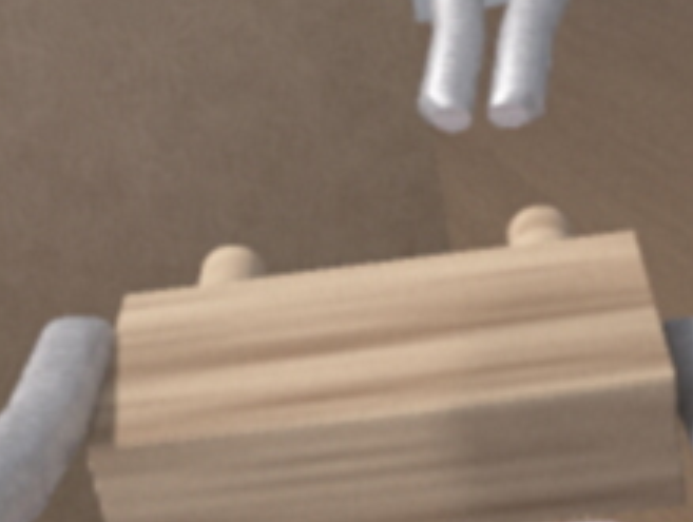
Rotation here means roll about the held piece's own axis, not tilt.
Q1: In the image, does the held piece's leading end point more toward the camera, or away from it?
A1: away
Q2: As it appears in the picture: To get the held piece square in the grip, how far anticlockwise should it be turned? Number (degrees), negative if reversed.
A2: -8.4
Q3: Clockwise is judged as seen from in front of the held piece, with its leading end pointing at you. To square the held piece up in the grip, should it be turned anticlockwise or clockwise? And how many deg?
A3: 8.4° anticlockwise
